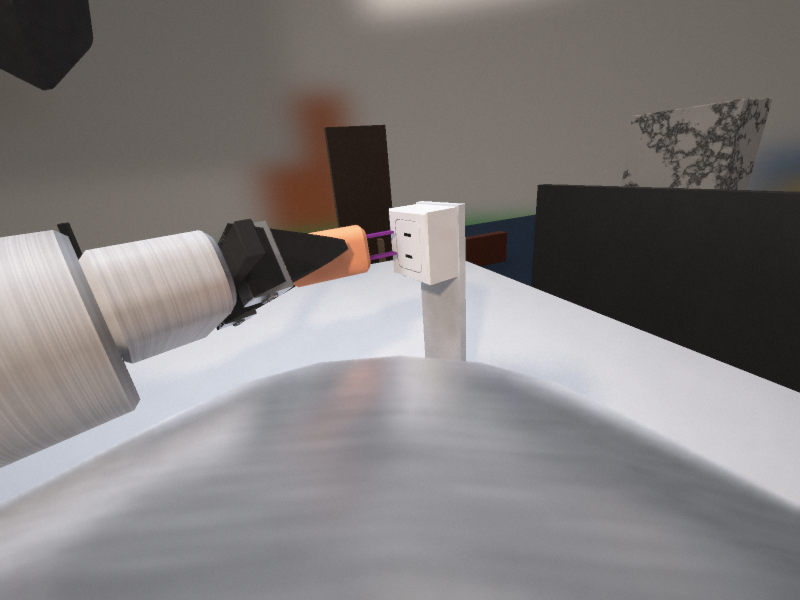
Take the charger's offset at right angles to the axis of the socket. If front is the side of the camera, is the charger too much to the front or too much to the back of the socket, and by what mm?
Too much to the back, 11.1 mm.
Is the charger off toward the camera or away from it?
away
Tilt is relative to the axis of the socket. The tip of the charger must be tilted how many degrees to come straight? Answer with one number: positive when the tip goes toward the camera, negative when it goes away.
-12°
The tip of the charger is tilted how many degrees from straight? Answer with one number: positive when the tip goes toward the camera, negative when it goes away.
+12°
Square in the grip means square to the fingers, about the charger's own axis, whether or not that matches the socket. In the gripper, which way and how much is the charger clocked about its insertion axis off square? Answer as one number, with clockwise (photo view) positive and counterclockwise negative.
24°
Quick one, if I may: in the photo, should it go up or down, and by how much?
Down, 3.9 mm
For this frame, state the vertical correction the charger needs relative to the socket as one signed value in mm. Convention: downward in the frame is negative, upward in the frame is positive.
-3.9 mm
